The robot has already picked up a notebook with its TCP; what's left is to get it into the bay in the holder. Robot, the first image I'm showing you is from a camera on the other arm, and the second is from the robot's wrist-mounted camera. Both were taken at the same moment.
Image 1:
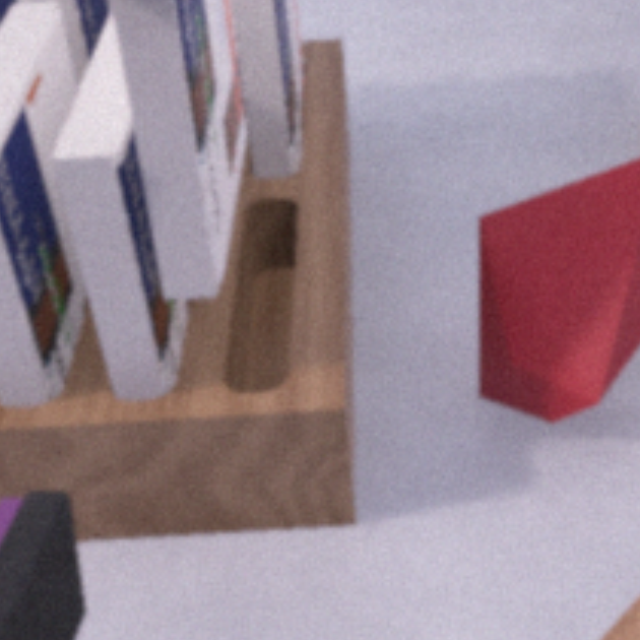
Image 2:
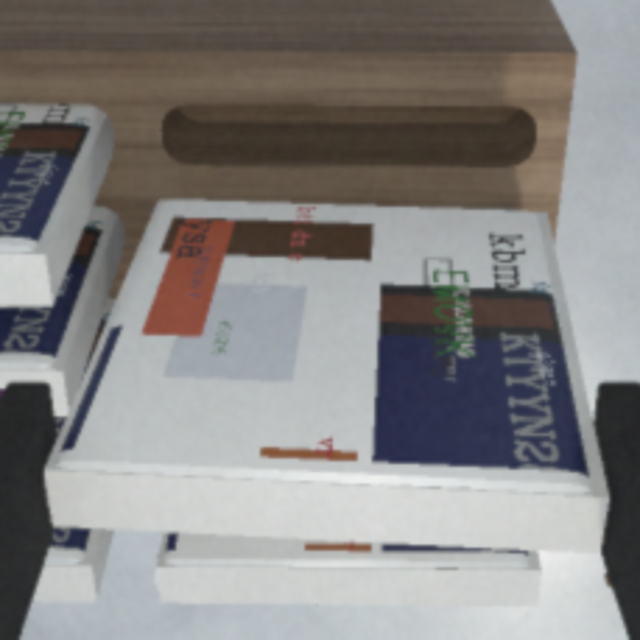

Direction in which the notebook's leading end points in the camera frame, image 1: [0.04, 0.82, 0.58]
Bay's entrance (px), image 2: (348, 136)
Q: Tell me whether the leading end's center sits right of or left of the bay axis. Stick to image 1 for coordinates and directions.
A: Left
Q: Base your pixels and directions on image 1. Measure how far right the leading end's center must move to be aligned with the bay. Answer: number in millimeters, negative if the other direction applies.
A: 10.6
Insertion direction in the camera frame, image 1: [0.05, 0.78, 0.62]
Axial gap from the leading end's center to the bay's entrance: 24.7 mm
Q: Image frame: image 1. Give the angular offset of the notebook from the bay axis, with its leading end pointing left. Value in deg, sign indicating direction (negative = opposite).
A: 1
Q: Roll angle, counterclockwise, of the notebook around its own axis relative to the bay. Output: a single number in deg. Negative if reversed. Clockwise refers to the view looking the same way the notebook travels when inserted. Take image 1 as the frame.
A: 0
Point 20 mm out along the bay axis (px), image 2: (349, 175)
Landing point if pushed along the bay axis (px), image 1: (223, 286)
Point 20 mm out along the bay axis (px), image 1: (255, 219)
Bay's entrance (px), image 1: (264, 284)
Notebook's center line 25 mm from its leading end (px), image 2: (342, 290)
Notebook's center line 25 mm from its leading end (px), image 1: (196, 111)
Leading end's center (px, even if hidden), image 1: (209, 205)
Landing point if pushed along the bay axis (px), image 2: (347, 177)
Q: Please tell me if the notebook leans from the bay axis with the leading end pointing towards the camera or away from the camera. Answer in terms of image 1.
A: Towards
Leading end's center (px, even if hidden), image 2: (348, 229)
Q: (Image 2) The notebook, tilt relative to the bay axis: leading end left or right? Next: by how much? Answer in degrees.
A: 3 degrees right
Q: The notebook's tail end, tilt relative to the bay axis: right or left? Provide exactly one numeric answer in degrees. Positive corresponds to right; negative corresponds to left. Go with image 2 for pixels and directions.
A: -3
